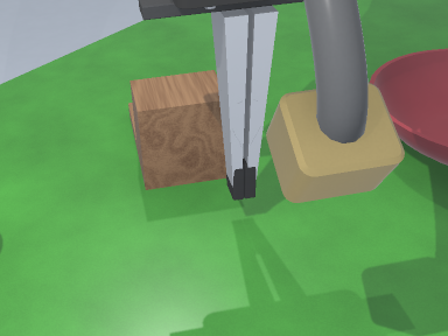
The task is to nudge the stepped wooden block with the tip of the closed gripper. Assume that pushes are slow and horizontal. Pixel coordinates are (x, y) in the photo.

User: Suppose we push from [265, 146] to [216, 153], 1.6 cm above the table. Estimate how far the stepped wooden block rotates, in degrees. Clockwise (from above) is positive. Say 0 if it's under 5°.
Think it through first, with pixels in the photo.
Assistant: In the photo, it goes mostly left.
The center of mass is at [178, 127]. Projected to the push's height, it's at [178, 136].
The push's line passes below the center of mass.
Pushing left, below the center of mass, turns it clockwise.
Answer: 11
